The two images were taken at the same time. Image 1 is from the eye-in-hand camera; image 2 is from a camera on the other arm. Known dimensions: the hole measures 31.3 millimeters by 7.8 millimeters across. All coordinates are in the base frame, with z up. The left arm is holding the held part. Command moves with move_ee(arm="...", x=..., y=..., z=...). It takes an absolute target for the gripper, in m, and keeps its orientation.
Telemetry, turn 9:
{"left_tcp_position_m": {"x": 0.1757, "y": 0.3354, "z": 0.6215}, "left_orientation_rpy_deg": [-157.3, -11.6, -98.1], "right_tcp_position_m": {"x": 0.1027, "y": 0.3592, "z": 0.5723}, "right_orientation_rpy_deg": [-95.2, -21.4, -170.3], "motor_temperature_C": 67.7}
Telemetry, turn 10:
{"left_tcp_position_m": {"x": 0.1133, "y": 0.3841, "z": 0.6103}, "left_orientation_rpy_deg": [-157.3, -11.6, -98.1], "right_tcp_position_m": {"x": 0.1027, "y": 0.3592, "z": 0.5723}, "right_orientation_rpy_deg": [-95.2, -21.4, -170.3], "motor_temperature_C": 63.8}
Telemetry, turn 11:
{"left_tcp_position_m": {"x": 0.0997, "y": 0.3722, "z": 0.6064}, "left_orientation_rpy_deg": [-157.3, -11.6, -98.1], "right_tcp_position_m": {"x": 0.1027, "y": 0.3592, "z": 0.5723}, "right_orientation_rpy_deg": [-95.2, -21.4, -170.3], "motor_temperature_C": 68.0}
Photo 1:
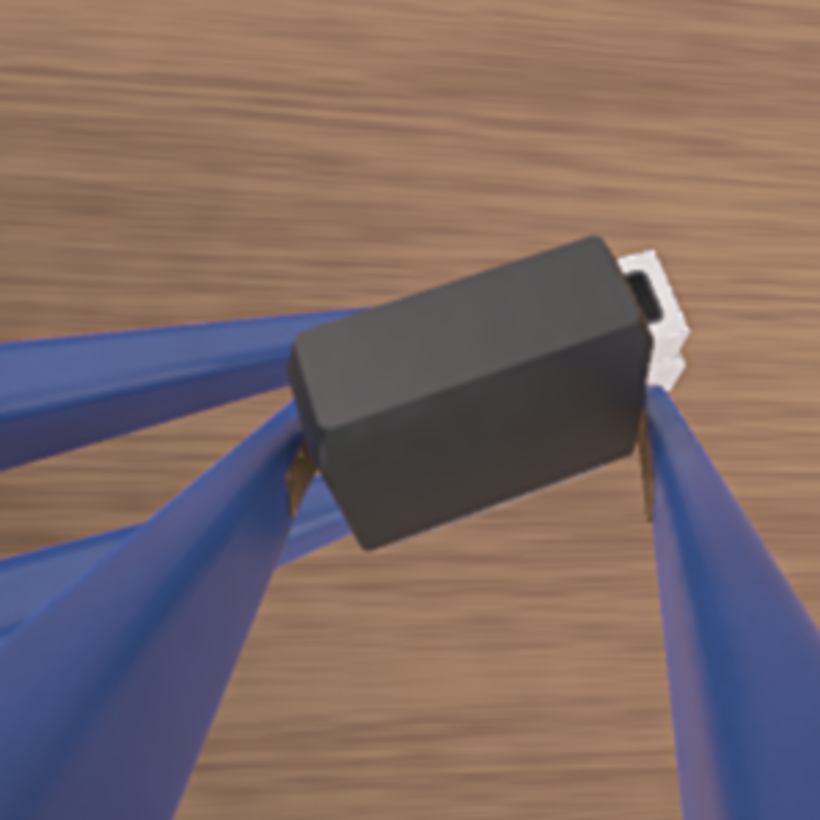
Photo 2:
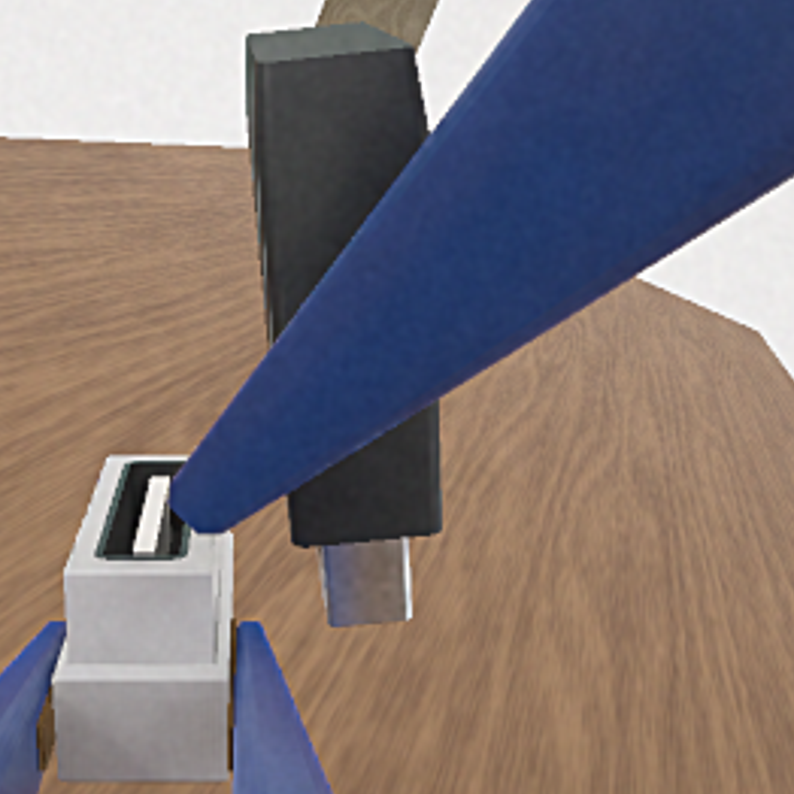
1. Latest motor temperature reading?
68.0 C
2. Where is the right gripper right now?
{"x": 0.1027, "y": 0.3592, "z": 0.5723}
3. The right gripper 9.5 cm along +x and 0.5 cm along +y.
move_ee(arm="right", x=0.1977, y=0.3642, z=0.5723)
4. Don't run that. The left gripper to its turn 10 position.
move_ee(arm="left", x=0.1133, y=0.3841, z=0.6103)
